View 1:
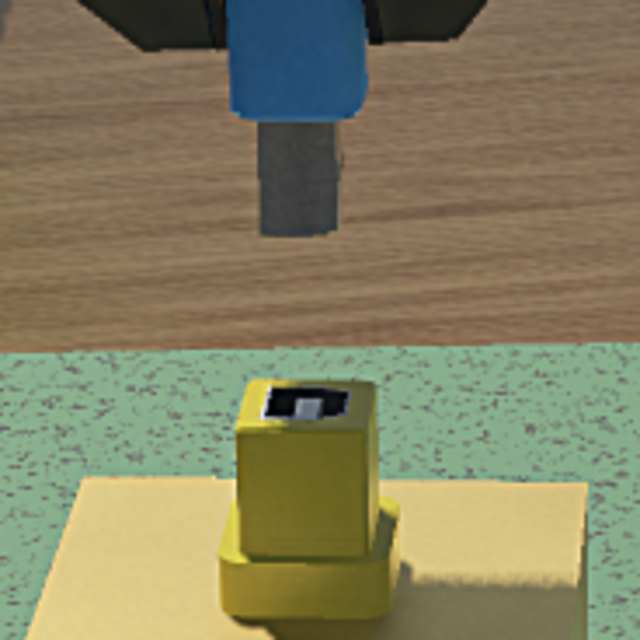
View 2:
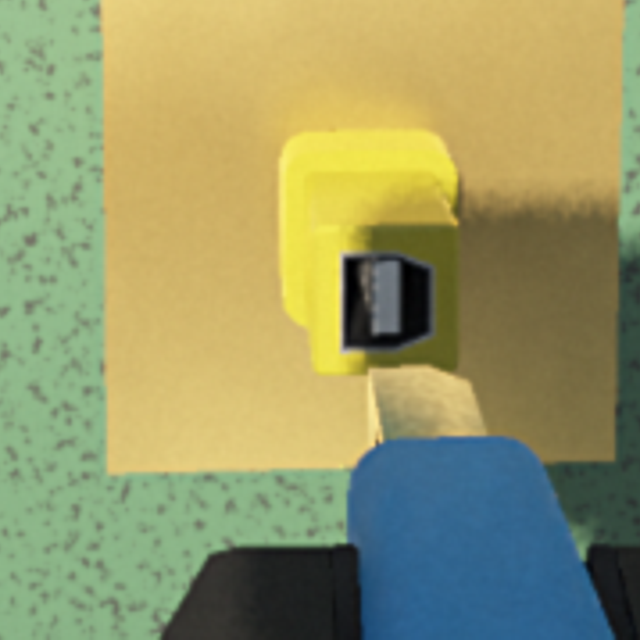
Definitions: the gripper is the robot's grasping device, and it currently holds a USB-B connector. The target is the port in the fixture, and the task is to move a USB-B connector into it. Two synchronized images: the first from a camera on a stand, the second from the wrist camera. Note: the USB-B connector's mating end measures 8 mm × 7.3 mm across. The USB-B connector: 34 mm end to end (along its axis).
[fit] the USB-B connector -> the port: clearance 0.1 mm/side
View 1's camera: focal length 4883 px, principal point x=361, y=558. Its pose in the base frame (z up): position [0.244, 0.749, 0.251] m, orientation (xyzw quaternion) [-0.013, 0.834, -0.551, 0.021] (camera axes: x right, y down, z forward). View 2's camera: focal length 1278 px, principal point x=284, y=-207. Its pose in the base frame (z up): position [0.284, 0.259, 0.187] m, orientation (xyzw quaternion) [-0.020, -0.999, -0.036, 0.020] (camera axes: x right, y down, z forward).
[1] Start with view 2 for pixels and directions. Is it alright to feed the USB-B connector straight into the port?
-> Yes. It's lined up and straight, so slide it straight in.
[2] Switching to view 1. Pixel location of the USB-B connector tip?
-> x=302, y=224
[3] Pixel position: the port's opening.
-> x=306, y=403
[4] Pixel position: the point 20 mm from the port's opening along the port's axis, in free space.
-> x=301, y=205
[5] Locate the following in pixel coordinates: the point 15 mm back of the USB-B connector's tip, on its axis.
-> x=298, y=72
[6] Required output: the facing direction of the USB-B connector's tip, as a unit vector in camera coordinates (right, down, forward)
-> [0.02, 0.92, 0.39]
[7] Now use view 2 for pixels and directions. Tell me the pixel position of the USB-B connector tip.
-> x=417, y=418
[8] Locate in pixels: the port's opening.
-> x=386, y=301
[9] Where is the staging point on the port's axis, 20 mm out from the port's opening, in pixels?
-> x=420, y=434
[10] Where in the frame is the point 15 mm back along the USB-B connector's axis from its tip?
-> x=454, y=557
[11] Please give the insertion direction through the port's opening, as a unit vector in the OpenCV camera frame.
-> [-0.04, -0.07, 1.00]
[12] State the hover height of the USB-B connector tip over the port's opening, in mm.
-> 18.1
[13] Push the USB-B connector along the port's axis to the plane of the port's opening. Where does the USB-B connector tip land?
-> x=387, y=301
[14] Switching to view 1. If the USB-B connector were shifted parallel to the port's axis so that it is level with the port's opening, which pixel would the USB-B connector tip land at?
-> x=307, y=403
